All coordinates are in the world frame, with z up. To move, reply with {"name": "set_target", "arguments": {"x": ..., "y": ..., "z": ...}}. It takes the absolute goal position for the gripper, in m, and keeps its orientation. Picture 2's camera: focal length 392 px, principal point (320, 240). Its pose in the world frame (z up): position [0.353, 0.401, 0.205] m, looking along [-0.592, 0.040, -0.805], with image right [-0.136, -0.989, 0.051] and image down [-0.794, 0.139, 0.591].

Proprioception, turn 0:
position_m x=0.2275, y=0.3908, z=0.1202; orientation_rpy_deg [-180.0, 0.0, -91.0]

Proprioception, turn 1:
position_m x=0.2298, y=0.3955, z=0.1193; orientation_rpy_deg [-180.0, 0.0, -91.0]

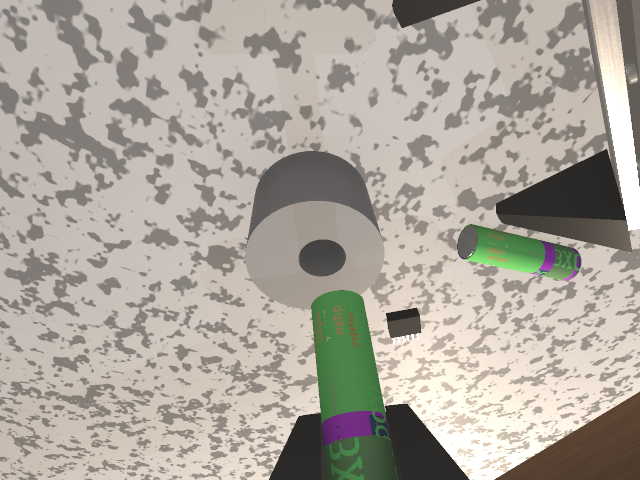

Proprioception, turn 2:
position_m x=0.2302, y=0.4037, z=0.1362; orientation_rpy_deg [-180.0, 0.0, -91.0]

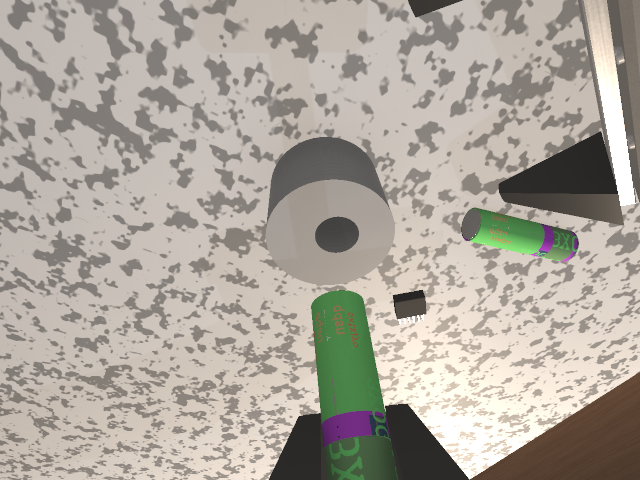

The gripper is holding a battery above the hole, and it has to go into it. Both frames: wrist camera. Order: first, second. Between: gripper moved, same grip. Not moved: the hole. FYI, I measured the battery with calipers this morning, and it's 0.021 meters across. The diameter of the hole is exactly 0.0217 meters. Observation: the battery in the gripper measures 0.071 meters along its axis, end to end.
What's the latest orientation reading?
[-180.0, 0.0, -91.0]
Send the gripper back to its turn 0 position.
{"name": "set_target", "arguments": {"x": 0.2275, "y": 0.3908, "z": 0.1202}}
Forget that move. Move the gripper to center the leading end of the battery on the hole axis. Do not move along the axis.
{"name": "set_target", "arguments": {"x": 0.2303, "y": 0.3999, "z": 0.1362}}
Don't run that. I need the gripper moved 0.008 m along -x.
{"name": "set_target", "arguments": {"x": 0.2222, "y": 0.4037, "z": 0.1362}}
